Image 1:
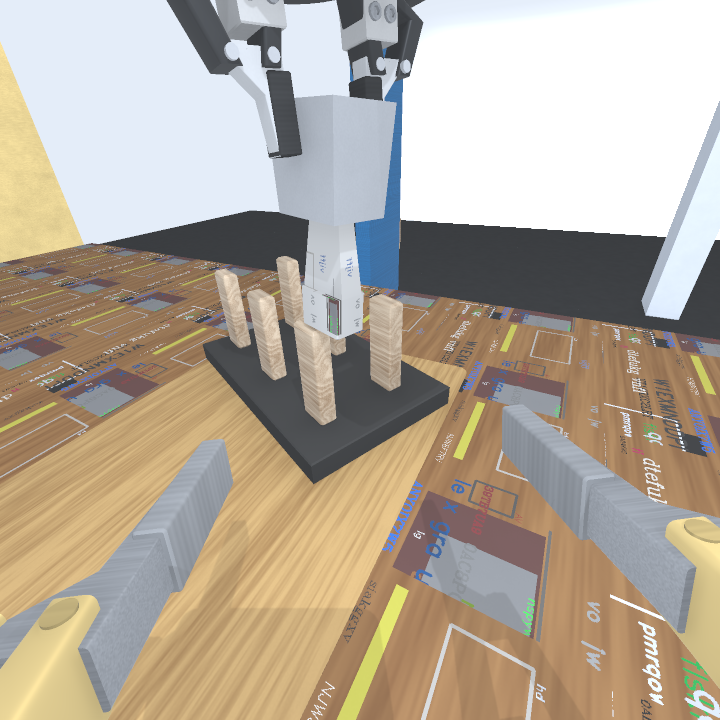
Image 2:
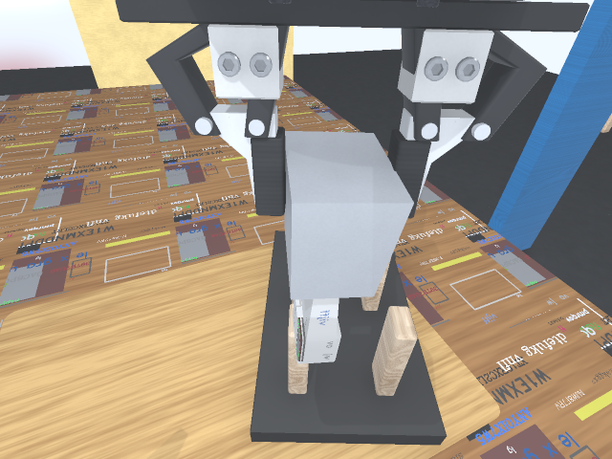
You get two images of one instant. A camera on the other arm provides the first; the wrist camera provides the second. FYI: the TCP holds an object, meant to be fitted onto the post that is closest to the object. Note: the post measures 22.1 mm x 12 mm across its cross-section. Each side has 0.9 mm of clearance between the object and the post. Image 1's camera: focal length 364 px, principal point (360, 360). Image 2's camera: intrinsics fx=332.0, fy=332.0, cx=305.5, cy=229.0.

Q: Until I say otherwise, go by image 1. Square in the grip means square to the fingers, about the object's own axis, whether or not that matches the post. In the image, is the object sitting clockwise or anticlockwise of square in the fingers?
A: anticlockwise
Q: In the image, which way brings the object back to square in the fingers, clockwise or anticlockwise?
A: clockwise
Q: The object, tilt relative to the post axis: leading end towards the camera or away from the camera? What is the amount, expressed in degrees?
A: 1° away
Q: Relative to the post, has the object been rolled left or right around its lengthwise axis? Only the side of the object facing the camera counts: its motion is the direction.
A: Right
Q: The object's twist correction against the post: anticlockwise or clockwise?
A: The twist correction is clockwise.
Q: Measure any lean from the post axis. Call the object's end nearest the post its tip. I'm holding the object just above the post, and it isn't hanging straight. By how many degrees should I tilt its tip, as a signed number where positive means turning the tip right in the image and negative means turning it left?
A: 3°
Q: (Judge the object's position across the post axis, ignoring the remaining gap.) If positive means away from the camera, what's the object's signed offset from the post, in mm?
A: -7.0 mm
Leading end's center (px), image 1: (332, 326)
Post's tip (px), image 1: (310, 324)
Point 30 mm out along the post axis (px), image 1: (304, 272)
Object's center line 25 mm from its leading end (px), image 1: (332, 282)
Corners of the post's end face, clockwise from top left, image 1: (296, 321), (308, 317), (325, 327), (313, 331)
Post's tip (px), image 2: (299, 317)
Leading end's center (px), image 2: (312, 336)
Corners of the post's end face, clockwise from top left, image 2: (293, 304), (307, 304), (307, 331), (291, 331)
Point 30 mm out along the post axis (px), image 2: (301, 279)
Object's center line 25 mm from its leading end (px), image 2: (317, 307)
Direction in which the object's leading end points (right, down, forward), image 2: [-0.07, 0.75, 0.65]
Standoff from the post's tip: 1.1 mm
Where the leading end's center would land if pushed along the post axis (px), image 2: (312, 337)
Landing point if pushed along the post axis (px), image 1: (332, 327)
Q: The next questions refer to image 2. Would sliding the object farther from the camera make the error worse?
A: No
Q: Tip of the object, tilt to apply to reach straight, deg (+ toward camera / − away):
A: 2°
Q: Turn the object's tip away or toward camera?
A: toward
